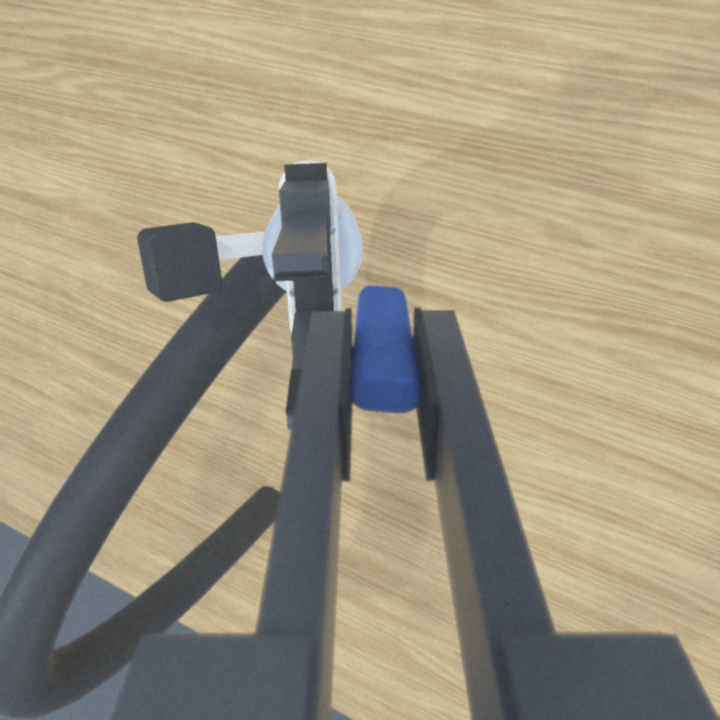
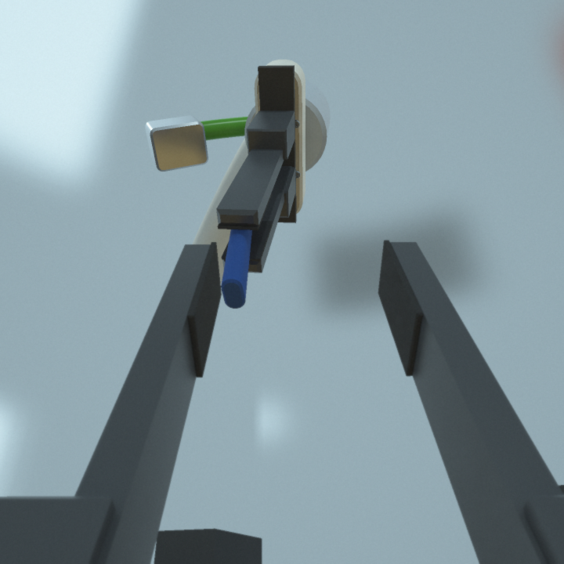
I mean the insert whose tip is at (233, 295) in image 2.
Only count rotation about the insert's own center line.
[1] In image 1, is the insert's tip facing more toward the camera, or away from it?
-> away
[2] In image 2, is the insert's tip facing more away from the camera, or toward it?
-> toward
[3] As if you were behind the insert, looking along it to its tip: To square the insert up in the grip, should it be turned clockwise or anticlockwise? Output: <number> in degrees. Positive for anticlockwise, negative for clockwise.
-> +5
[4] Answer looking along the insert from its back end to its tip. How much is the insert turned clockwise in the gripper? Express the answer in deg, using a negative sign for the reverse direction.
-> +5
